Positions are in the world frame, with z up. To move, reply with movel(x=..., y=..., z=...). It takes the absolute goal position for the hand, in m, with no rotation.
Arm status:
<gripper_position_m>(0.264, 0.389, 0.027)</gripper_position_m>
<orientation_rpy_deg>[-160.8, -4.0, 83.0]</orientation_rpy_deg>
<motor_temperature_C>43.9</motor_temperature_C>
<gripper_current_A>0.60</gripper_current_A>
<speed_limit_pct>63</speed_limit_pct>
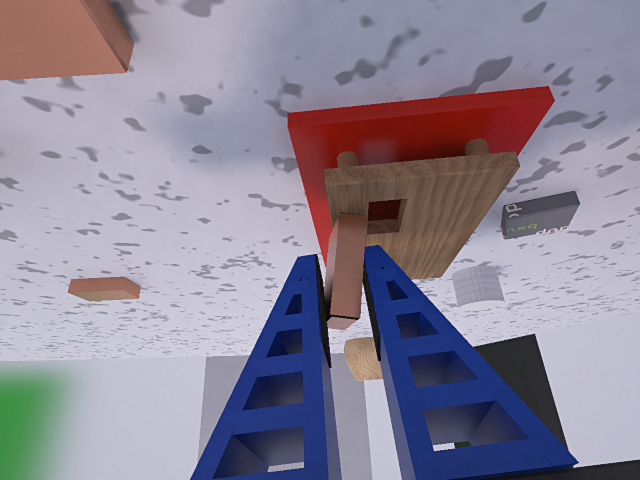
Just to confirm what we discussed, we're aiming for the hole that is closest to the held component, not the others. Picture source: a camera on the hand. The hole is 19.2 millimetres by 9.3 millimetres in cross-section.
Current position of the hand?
(0.264, 0.389, 0.027)
